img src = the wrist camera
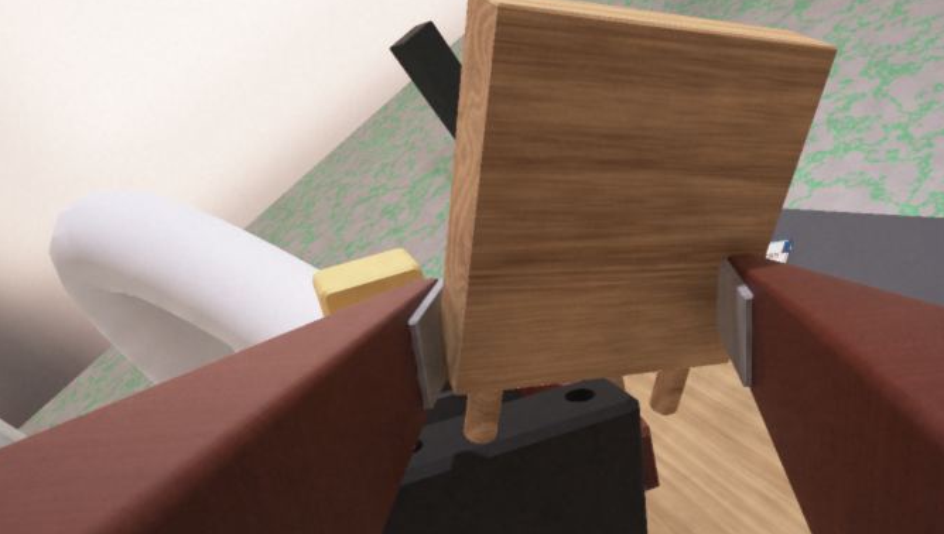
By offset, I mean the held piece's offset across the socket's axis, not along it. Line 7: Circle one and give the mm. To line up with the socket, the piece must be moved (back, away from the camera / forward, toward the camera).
Back, away from the camera, 13.2 mm

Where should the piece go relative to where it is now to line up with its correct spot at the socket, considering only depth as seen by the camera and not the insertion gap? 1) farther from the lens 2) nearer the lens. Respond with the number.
1

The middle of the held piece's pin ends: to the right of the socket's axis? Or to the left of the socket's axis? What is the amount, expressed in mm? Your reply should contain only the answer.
right, 16.7 mm

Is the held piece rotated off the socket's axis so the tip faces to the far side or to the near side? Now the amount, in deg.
far side, 13°

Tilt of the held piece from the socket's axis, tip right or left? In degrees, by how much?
left, 14°

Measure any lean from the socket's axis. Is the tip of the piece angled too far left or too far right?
Too far left

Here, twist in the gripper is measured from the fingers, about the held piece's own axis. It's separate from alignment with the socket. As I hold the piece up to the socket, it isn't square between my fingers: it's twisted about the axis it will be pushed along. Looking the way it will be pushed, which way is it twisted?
Counterclockwise

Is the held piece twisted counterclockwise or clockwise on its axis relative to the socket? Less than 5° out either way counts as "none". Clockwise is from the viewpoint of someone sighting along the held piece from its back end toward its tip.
none

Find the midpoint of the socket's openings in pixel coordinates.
[497, 419]

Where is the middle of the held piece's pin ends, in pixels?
[576, 420]

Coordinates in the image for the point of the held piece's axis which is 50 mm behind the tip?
[628, 189]

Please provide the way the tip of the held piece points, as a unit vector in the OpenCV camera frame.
[-0.17, 0.84, 0.51]

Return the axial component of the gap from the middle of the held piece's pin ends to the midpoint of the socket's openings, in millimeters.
4.1 mm
